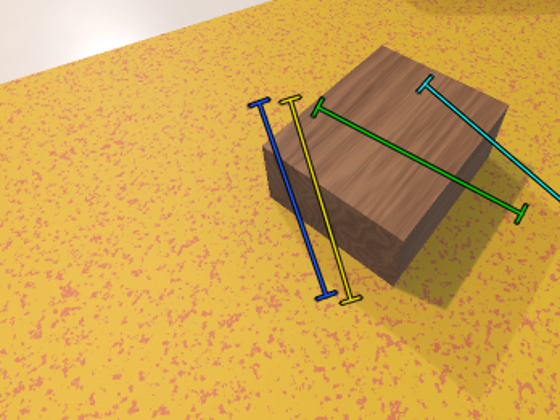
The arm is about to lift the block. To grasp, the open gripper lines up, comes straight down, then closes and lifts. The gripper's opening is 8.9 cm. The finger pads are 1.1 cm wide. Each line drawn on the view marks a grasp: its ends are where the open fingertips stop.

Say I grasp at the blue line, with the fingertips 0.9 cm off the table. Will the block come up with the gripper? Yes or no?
No
